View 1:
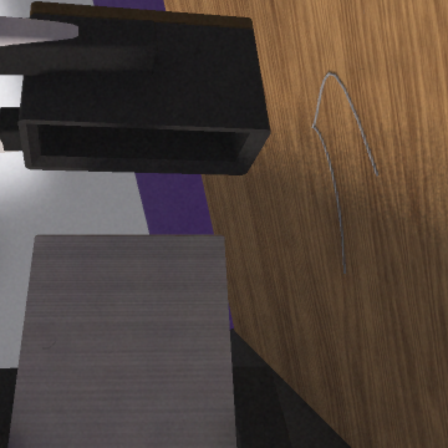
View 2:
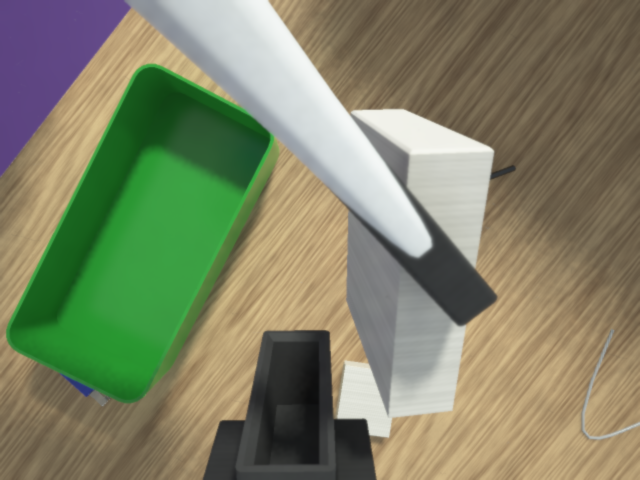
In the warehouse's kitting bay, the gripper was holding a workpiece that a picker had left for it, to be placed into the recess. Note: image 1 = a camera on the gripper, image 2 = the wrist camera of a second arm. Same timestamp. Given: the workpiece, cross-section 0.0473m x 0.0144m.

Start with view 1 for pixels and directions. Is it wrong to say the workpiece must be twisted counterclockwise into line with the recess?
Yes
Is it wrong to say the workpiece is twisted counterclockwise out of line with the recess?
No
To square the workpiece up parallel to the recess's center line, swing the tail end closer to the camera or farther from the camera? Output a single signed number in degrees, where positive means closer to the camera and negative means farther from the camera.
0
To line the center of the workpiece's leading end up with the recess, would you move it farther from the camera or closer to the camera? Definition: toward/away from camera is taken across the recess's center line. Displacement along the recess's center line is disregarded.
Closer
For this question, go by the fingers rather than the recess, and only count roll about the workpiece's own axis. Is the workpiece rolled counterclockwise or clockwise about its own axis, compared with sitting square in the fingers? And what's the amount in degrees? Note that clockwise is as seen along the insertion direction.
0°
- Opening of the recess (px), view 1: (144, 150)
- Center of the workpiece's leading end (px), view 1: (131, 243)
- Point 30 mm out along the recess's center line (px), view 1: (148, 277)
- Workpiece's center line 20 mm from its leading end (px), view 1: (128, 322)
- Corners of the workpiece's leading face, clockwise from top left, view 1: (37, 234), (221, 234), (216, 252), (47, 252)
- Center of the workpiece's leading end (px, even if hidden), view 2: (389, 347)
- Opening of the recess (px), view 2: (292, 386)
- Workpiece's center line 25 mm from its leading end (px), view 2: (396, 264)
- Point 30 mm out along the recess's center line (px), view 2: (288, 290)
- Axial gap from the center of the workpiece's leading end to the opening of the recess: 13.1 mm
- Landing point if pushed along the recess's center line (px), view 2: (387, 387)
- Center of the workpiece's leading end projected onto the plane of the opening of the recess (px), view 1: (130, 198)
